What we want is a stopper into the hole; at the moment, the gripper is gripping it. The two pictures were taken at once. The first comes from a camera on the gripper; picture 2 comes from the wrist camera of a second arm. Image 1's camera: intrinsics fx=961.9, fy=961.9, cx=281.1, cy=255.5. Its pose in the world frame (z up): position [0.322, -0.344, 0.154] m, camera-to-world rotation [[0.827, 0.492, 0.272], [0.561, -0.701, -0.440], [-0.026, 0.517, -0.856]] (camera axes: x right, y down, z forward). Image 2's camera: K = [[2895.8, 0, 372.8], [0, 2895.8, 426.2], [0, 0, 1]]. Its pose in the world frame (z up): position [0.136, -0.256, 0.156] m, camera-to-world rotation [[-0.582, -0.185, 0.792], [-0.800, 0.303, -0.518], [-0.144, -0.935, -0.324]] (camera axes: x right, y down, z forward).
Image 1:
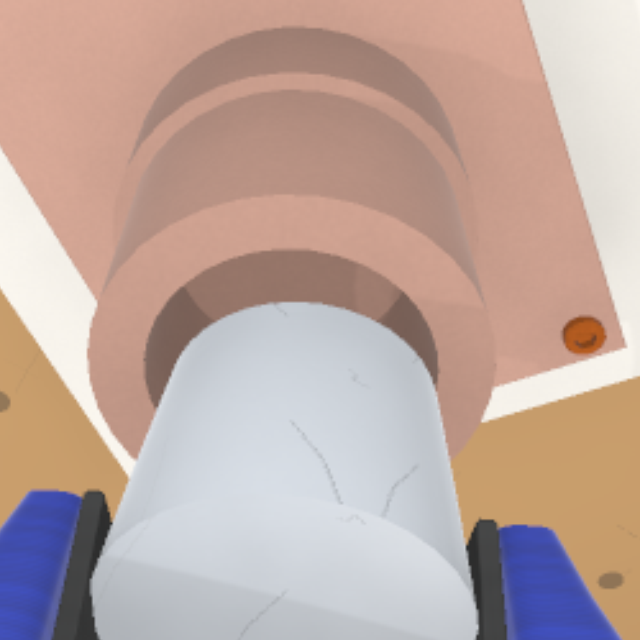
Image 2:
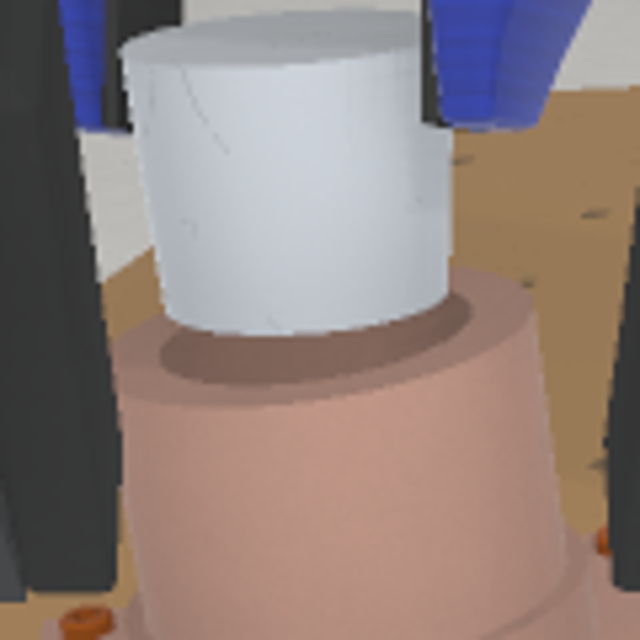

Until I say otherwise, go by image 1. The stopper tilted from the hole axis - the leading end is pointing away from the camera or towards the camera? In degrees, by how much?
3.6° towards

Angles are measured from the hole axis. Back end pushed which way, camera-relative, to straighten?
Toward the camera.

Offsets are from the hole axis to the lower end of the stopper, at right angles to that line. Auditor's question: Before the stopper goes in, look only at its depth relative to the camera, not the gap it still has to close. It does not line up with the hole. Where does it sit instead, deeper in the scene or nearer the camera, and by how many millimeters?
Deeper in the scene, 2.0 mm

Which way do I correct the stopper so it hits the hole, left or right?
left

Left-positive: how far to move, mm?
1.2 mm

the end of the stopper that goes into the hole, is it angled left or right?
right

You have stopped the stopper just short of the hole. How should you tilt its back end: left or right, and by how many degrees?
Right, 3.3°
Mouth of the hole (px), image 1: (290, 375)
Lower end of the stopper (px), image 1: (301, 408)
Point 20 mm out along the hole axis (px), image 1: (286, 525)
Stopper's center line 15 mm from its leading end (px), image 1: (290, 529)
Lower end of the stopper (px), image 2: (306, 297)
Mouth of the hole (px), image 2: (315, 331)
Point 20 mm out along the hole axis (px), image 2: (282, 124)
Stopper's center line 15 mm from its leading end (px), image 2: (294, 139)
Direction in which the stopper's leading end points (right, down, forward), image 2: [0.07, 0.95, 0.29]
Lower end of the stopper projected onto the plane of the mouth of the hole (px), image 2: (311, 325)
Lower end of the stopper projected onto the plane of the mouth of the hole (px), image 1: (302, 390)
